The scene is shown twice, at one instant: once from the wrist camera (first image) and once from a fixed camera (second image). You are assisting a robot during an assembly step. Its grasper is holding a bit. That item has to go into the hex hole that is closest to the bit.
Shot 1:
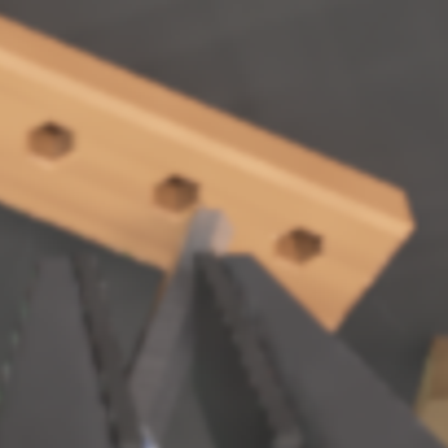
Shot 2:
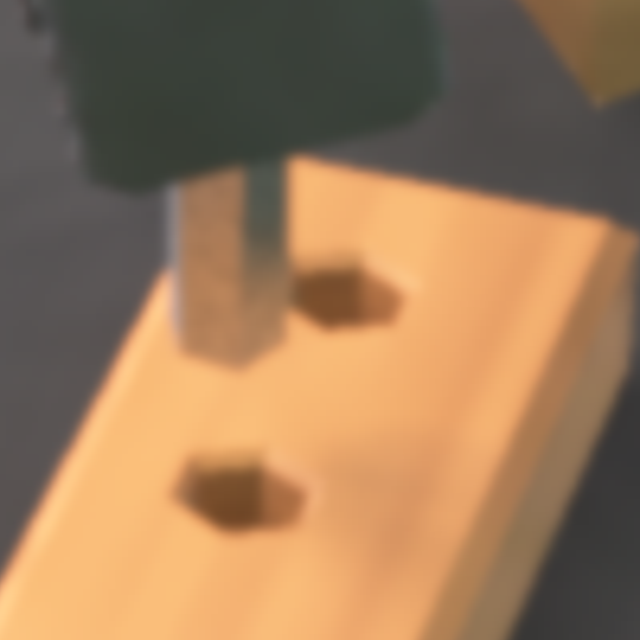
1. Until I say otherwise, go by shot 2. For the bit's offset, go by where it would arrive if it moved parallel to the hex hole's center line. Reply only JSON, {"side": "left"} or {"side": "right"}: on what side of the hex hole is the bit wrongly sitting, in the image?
{"side": "left"}

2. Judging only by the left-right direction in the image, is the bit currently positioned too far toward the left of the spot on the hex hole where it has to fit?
Yes

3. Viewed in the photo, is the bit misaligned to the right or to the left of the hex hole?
Left

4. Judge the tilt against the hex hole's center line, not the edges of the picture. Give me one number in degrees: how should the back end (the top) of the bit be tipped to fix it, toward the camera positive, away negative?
-15.3°

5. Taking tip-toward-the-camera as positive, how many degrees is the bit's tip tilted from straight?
-15.3 degrees

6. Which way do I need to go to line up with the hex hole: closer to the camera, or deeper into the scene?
Closer to the camera.

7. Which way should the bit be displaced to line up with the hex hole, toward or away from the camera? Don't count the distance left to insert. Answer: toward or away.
toward

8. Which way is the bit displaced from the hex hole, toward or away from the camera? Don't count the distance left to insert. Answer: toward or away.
away
